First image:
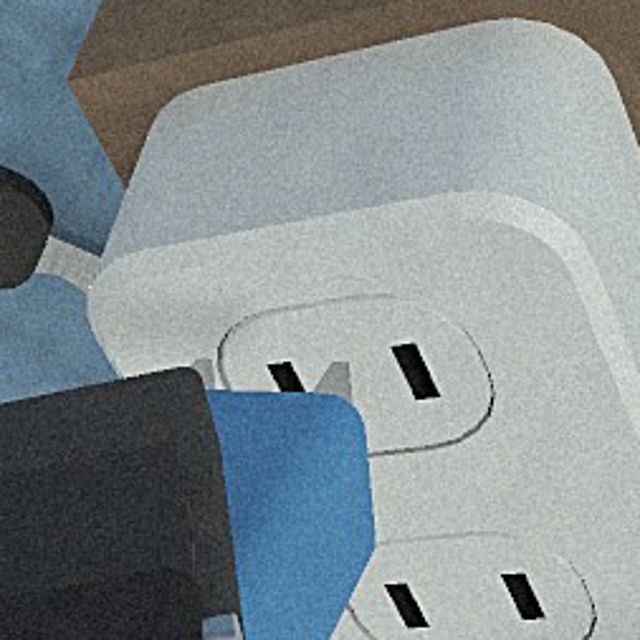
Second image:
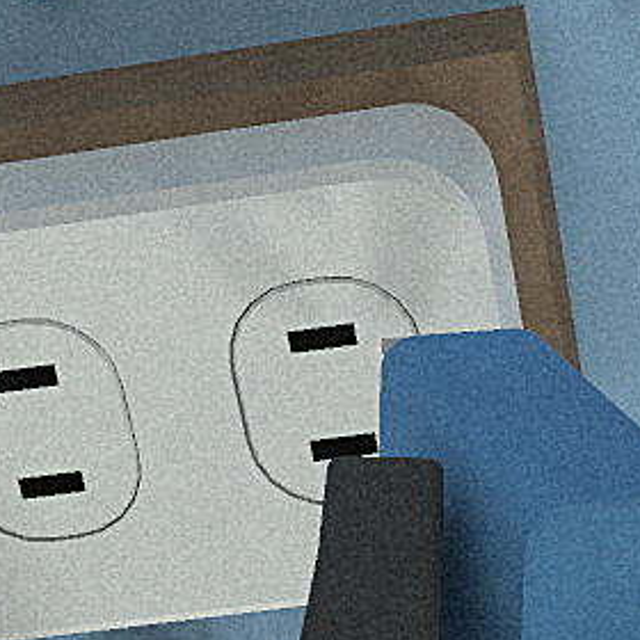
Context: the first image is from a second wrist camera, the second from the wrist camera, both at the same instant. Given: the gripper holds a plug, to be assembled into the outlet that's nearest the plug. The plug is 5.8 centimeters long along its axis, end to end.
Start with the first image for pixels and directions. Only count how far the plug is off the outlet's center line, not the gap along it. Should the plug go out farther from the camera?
Yes
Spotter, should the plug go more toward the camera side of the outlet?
No
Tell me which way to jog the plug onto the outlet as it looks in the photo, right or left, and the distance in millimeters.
Right, 6.6 millimeters
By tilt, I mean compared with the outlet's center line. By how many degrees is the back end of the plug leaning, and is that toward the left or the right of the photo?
8.9°, toward the left.
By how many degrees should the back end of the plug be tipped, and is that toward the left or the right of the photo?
8.9°, toward the right.
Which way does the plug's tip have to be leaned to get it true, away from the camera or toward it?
Toward
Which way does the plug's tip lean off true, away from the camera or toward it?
Away
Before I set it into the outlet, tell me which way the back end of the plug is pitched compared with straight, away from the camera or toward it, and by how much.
Toward the camera by 19.3°
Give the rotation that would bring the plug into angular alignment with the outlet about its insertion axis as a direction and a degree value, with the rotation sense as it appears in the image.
anticlockwise 11.3 deg
